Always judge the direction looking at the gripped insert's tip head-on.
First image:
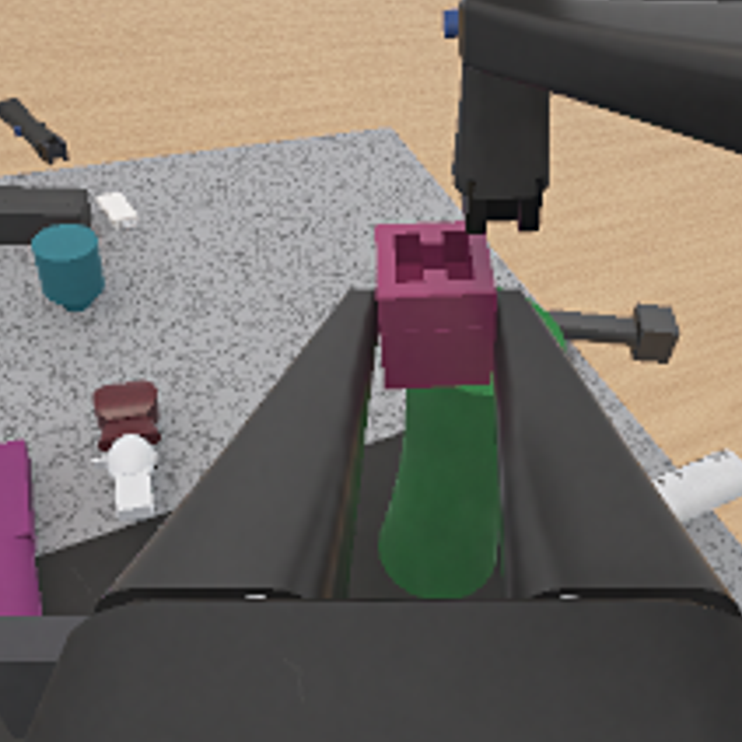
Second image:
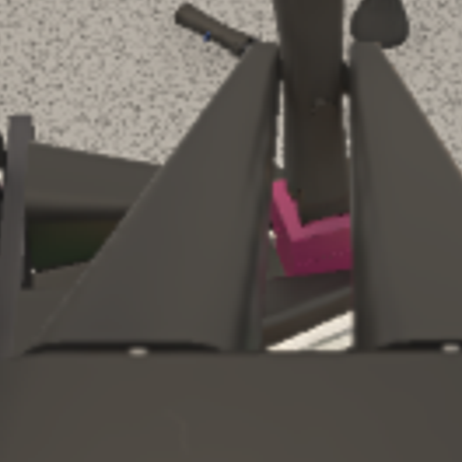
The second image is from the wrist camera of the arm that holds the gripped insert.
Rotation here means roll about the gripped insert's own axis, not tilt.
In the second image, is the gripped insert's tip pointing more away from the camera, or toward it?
away
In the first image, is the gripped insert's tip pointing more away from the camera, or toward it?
away
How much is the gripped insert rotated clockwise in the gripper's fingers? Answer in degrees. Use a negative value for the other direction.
19
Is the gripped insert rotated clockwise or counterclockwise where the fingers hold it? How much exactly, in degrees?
clockwise, 19°
